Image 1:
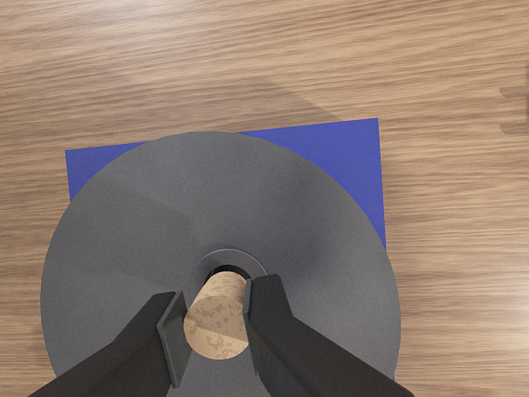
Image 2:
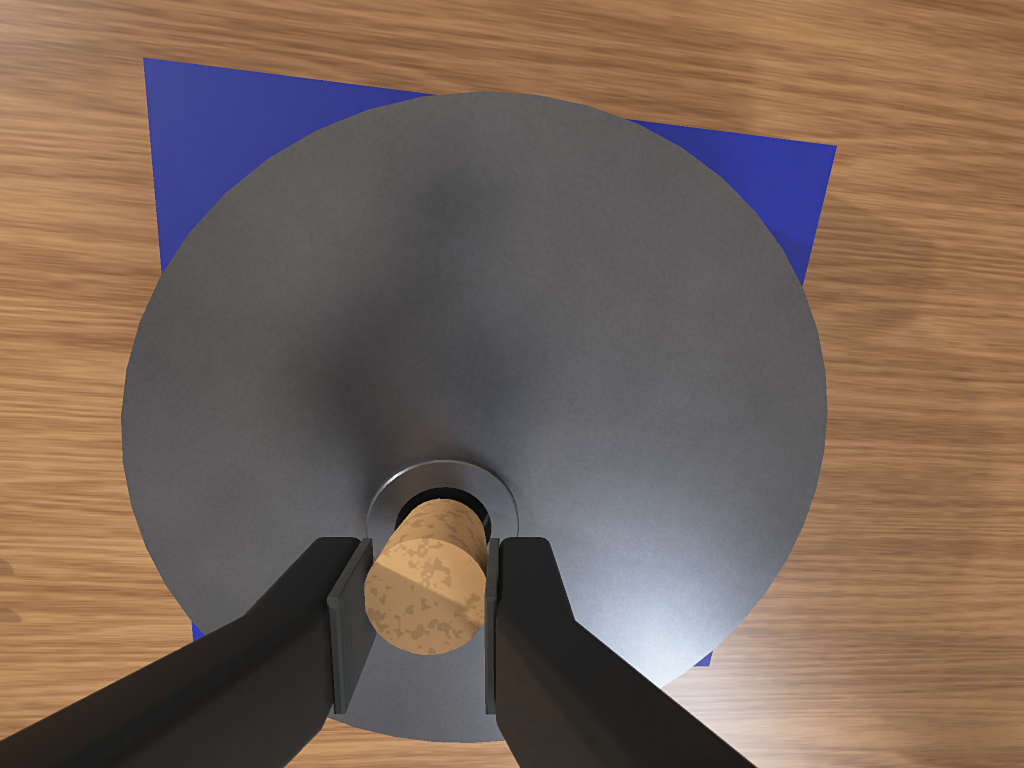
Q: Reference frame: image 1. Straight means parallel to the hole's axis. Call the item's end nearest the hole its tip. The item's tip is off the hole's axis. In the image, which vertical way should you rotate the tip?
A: Down
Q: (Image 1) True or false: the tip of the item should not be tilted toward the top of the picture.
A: True
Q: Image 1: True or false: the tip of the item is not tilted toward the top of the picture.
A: False
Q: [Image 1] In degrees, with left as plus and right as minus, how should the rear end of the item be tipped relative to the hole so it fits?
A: +7°
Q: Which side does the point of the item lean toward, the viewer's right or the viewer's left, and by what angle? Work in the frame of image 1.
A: The viewer's left, 7°
